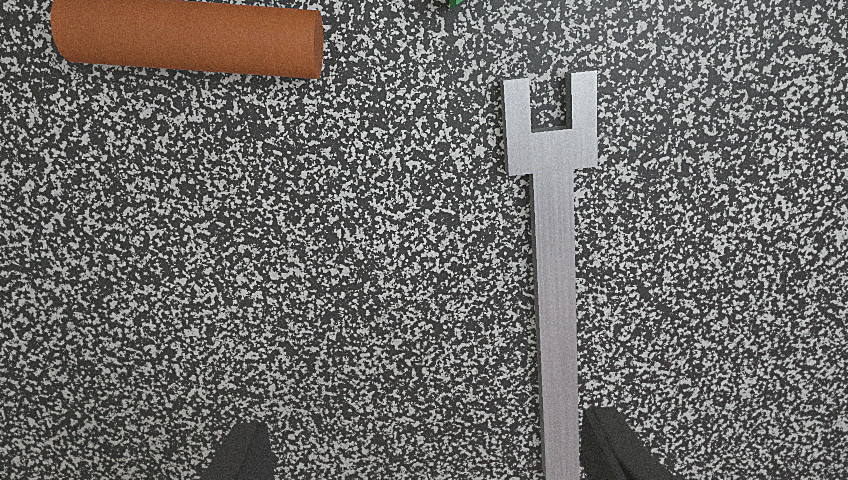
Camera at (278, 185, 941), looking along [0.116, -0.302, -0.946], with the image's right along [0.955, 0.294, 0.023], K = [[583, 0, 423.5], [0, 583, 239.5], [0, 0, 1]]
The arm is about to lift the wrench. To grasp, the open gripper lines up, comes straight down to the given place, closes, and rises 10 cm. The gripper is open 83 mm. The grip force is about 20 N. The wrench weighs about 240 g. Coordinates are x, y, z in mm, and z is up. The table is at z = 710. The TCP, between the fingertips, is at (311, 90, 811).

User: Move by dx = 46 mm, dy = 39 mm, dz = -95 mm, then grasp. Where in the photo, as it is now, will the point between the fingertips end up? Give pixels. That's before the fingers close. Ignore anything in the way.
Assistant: (554, 239)

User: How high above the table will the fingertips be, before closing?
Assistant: 5 mm

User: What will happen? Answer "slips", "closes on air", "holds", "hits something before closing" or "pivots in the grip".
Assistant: holds

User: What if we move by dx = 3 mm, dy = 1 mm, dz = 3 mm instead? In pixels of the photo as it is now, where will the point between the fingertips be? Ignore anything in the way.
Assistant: (440, 448)

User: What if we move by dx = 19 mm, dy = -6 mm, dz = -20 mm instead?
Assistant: (477, 427)

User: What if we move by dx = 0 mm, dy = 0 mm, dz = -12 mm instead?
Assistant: (425, 414)

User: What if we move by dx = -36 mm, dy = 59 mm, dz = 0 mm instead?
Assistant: (352, 199)

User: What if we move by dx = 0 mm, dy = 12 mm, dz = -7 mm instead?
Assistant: (438, 388)

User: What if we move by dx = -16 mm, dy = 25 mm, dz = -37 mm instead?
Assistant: (399, 289)

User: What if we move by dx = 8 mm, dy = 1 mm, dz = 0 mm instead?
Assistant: (454, 445)

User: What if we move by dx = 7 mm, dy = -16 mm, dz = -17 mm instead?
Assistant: (429, 451)
